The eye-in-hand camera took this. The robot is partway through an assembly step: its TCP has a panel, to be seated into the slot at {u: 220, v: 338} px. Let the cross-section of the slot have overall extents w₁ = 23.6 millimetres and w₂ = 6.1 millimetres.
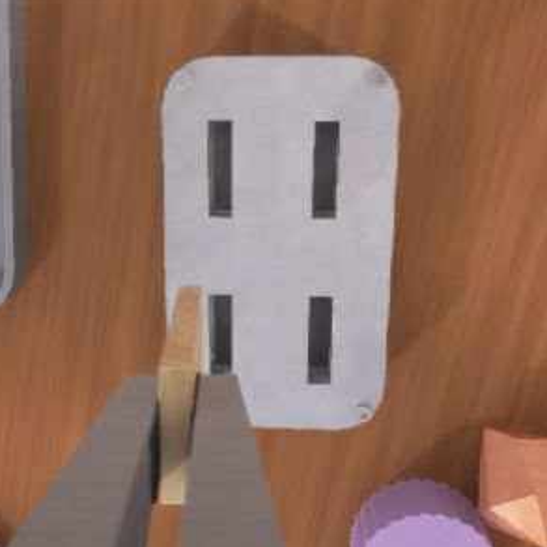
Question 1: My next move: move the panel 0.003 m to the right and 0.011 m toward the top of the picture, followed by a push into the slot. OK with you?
No. That move goes the wrong way. Tilt the panel's tail end 5° to the left, pivoting on its leading end. Shift the panel 0.003 m to the right and 0.011 m toward the bottom of the picture. Then push it straight in.
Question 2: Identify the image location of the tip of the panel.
[191, 335]
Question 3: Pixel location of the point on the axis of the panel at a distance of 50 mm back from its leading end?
[180, 410]
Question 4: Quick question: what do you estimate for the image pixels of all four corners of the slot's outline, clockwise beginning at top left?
[209, 294], [232, 295], [232, 381], [209, 380]
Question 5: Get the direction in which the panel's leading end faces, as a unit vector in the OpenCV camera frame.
[0.00, -0.30, 0.95]
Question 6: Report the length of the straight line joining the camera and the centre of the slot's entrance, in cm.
23.6 cm
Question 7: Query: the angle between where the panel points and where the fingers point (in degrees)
0°
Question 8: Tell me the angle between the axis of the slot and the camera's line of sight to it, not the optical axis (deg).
16°
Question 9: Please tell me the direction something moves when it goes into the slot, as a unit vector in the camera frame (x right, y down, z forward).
[0.09, -0.30, 0.95]
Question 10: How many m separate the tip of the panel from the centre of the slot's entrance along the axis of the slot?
0.038 m
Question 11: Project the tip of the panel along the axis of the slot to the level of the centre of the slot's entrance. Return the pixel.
[210, 299]
